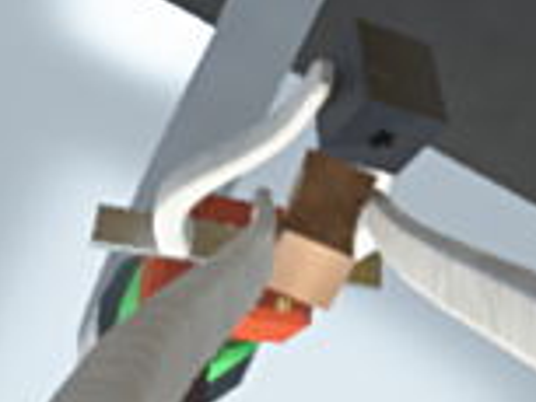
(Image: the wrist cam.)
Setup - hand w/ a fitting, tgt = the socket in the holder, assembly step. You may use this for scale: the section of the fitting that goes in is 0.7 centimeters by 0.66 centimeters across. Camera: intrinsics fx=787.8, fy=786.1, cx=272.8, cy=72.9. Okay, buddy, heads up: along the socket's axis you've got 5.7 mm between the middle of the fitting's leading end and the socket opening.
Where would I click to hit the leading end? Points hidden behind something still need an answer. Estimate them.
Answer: (339, 166)
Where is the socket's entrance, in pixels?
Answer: (382, 139)
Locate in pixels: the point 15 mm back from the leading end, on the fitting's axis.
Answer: (321, 219)
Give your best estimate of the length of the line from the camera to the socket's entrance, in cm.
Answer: 16.8 cm
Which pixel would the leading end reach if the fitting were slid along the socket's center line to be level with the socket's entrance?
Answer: (337, 144)
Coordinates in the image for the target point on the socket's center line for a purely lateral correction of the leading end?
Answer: (385, 161)
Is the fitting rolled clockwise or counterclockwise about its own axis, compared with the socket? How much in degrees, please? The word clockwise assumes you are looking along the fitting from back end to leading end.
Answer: Unclear from this view: probably between 1 degree counterclockwise and 42 degrees counterclockwise. A closer look or another angle would help.
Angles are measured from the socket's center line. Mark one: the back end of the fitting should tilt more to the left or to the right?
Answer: right
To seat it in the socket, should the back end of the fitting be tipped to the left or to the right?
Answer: right
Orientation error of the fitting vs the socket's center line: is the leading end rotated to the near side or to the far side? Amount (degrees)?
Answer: 12 degrees to the far side
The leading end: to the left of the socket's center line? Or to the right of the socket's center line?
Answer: Left
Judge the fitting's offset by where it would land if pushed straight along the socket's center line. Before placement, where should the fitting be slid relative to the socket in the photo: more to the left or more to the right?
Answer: It should be slid more to the right.
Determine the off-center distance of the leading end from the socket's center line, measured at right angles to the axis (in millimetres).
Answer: 9.5
